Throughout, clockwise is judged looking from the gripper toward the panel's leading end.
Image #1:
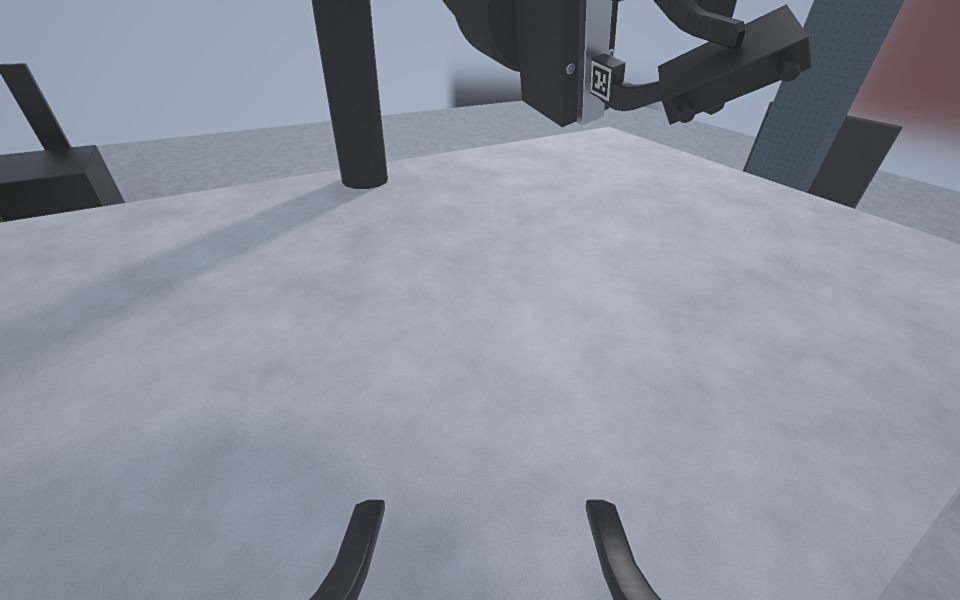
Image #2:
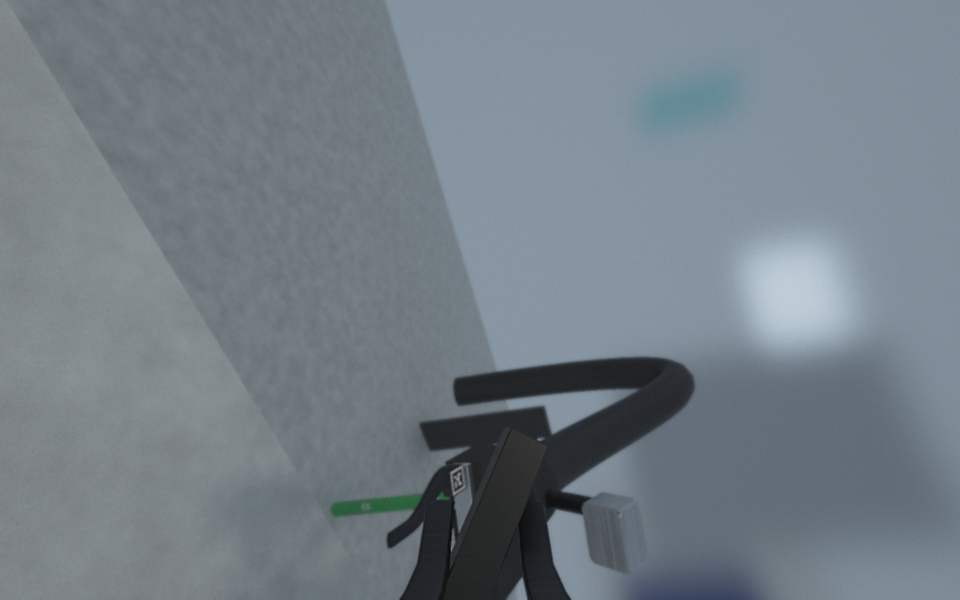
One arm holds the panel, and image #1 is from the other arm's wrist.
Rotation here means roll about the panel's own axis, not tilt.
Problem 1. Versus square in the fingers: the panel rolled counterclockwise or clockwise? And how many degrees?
25 deg clockwise
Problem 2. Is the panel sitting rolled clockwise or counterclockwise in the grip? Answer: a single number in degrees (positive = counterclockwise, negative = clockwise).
-25
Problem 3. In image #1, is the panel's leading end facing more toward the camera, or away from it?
Toward
